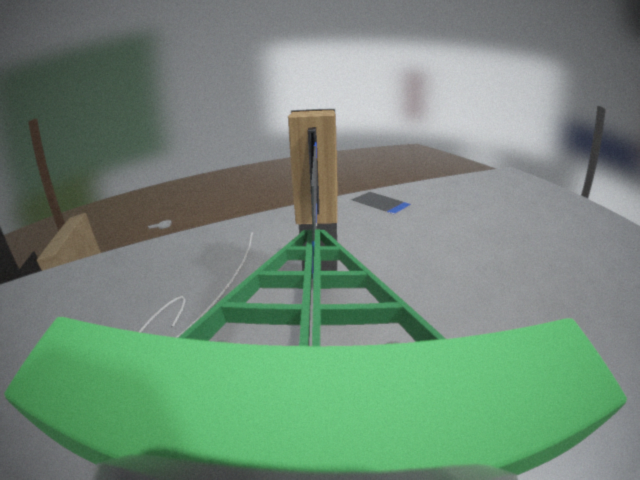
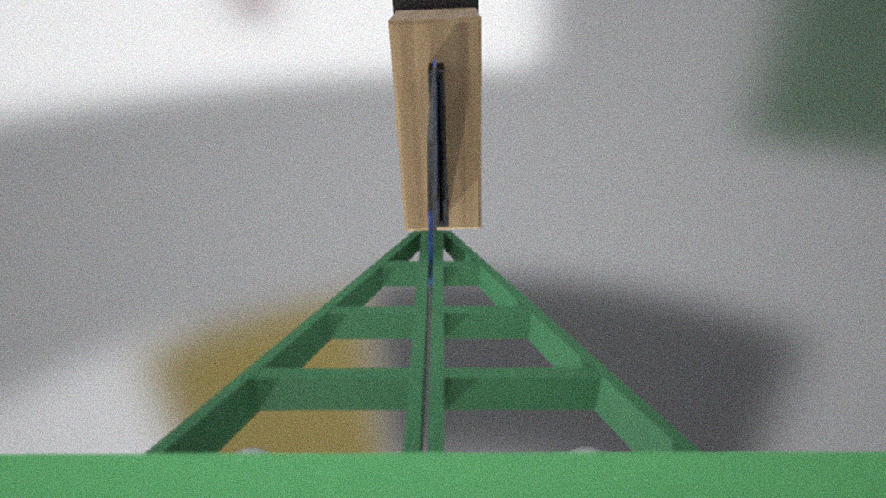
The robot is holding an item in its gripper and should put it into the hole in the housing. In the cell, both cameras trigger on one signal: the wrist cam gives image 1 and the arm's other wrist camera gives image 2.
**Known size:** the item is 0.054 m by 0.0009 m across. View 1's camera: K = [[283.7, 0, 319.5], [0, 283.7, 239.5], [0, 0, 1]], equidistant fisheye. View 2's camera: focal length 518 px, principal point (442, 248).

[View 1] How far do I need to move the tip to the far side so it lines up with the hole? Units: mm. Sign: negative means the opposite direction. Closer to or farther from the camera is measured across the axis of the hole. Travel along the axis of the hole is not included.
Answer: -5.8
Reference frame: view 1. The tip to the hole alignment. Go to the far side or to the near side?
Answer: Near side
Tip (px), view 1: (315, 182)
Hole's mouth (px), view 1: (313, 174)
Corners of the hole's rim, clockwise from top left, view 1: (310, 134), (313, 134), (316, 210), (314, 210)
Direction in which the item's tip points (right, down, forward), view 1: [0.00, -0.49, 0.87]
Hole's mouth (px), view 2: (439, 155)
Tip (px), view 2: (435, 139)
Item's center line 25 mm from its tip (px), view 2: (434, 164)
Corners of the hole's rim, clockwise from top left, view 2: (434, 80), (438, 79), (443, 220), (440, 220)
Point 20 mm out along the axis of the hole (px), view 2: (439, 175)
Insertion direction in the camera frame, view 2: [0.00, -0.49, 0.87]
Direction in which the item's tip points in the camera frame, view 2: [0.00, -0.49, 0.87]
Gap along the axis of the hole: 0.2 mm
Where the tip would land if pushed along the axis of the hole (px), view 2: (435, 139)
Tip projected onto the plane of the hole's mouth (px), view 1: (315, 182)
